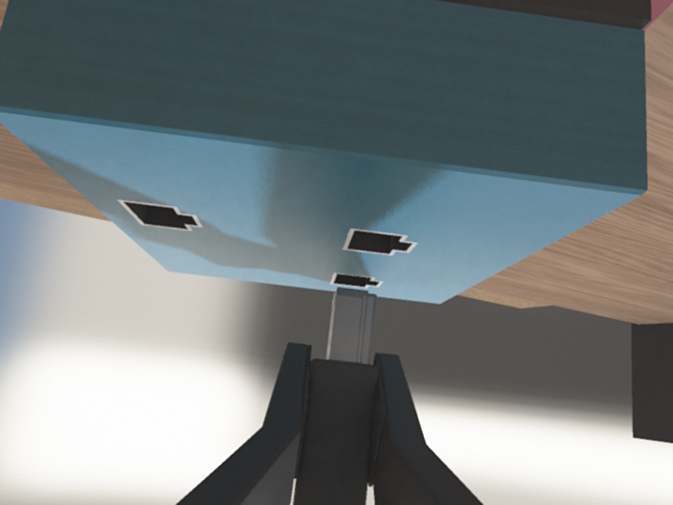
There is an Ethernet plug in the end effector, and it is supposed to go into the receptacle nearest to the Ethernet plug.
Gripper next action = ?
It's lined up and straight, so slide it straight in.
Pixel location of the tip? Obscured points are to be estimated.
(350, 292)
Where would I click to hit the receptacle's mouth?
(351, 280)
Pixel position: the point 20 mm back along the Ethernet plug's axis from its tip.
(340, 386)
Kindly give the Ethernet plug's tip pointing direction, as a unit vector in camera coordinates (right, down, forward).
[0.11, -0.97, 0.22]
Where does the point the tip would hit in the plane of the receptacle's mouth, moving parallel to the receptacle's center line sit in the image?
(351, 280)
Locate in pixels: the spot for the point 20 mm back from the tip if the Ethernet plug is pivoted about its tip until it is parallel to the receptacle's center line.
(340, 387)
